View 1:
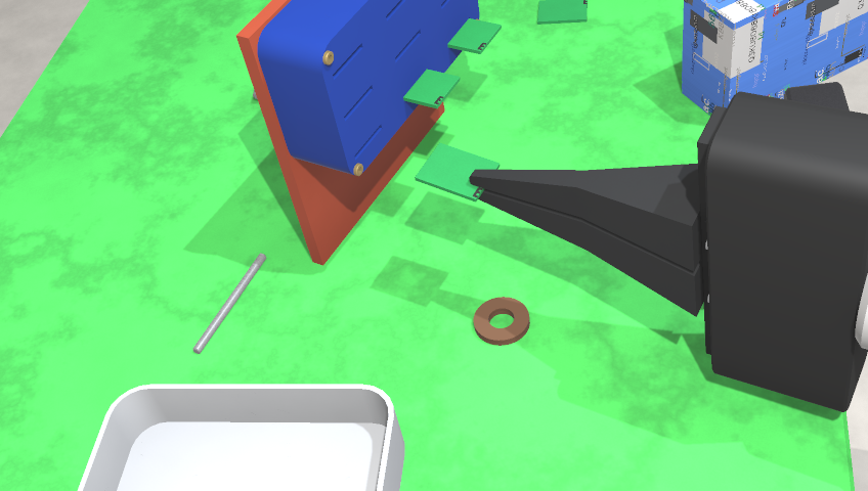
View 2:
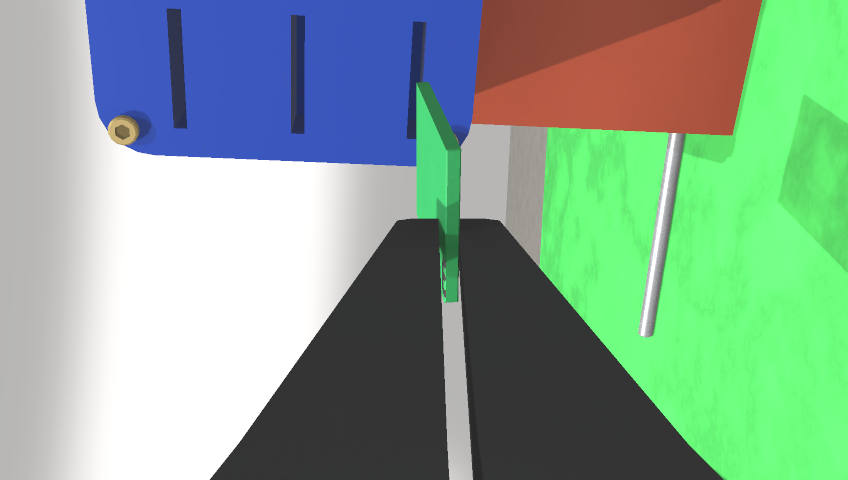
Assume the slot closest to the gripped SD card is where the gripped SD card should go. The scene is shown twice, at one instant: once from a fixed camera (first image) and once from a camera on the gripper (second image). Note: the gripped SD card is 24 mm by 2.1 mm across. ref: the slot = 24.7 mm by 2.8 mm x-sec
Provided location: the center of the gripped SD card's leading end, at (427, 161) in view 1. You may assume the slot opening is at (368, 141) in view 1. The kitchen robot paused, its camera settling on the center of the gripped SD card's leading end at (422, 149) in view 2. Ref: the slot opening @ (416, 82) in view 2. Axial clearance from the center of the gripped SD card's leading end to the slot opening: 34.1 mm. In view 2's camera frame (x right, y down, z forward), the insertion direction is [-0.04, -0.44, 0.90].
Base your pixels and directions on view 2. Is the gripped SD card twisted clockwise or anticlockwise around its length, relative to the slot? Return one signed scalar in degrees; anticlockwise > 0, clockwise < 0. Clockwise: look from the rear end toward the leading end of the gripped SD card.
4
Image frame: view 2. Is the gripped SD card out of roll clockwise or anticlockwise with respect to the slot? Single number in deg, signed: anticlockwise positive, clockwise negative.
4
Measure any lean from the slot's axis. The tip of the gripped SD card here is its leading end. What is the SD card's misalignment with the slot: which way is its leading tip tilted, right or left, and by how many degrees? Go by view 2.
Left, 5 degrees
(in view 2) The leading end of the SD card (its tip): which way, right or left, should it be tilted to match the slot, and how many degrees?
Right, 5°
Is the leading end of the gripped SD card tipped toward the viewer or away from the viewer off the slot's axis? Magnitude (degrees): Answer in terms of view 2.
toward, 1 degree
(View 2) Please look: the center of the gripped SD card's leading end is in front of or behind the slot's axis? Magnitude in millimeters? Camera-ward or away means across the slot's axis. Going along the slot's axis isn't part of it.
behind, 2.0 mm
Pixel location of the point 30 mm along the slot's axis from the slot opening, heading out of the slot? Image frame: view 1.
(421, 156)
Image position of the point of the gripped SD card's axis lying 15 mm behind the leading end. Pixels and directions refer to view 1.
(455, 171)
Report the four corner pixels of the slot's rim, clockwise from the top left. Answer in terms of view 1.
(381, 123), (382, 128), (355, 160), (354, 155)
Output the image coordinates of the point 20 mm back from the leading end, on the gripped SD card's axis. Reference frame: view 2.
(439, 195)
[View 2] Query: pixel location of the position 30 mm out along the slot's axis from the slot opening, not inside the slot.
(421, 130)
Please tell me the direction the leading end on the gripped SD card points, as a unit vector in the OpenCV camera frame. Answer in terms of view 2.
[-0.14, -0.44, 0.89]
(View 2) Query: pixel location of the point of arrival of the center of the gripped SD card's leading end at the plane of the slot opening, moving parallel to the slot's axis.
(416, 91)
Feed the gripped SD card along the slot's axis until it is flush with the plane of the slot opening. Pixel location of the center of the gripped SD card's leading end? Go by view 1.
(366, 144)
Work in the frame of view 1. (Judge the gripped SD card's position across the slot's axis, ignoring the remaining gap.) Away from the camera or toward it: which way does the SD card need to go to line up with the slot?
away
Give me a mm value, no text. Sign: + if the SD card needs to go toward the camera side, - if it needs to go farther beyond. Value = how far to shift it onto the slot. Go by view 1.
-1.3
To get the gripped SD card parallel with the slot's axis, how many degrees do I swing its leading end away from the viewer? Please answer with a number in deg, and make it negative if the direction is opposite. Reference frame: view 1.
4
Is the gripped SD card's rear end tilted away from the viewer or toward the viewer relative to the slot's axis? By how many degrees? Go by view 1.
away, 4 degrees
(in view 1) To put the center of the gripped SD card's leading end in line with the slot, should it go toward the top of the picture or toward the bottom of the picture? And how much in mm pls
up, 1.5 mm
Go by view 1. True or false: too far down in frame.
True
